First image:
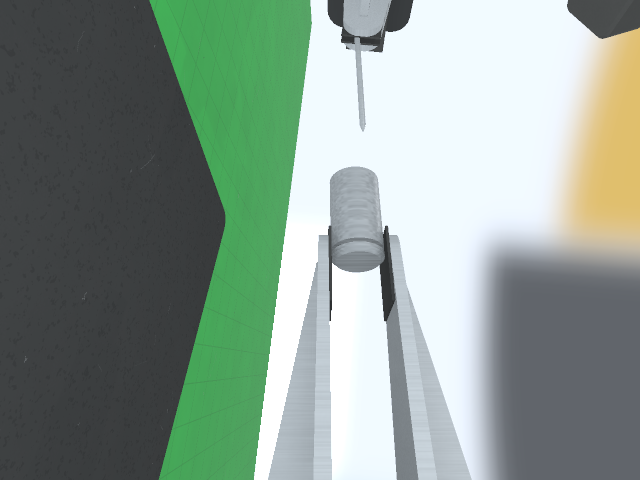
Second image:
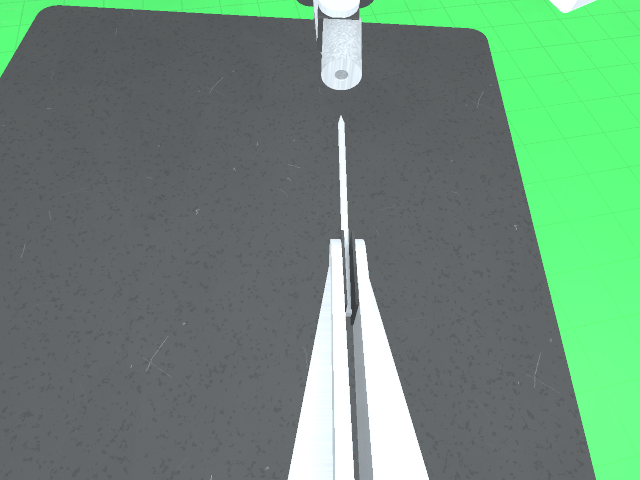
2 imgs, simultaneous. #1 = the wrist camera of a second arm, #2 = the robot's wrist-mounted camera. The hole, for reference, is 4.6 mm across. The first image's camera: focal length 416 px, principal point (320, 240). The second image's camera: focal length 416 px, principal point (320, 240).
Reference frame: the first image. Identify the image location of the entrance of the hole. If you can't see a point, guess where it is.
(353, 182)
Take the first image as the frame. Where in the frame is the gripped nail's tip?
(363, 131)
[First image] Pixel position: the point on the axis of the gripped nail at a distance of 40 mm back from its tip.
(358, 52)
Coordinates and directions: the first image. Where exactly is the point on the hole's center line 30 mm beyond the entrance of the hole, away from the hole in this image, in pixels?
(350, 113)
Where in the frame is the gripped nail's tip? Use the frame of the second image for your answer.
(340, 115)
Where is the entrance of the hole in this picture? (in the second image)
(341, 75)
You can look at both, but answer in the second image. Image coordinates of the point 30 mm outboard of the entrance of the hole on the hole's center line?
(340, 144)
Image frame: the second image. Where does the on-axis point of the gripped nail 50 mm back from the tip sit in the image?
(345, 256)
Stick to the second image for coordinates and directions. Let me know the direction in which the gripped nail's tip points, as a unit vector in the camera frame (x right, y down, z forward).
[-0.01, -0.92, 0.39]
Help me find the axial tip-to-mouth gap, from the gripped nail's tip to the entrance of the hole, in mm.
21.4 mm
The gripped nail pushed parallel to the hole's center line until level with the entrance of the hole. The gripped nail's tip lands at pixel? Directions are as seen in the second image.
(341, 66)
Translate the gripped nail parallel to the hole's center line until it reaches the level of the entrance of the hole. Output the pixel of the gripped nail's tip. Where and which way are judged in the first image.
(366, 182)
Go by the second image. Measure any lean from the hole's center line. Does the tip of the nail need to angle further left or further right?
Further right
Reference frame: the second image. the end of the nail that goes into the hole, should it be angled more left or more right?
right
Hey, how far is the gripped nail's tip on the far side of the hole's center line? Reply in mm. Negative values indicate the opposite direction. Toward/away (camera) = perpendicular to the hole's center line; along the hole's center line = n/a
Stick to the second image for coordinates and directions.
-4.0
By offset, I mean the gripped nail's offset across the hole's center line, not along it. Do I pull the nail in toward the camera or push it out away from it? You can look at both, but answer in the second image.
Push it out away from the camera, 4.0 mm.
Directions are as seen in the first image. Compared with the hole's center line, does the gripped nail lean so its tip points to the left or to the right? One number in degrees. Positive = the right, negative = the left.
0
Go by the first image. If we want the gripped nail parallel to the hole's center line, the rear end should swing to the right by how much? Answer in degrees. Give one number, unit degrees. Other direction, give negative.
0
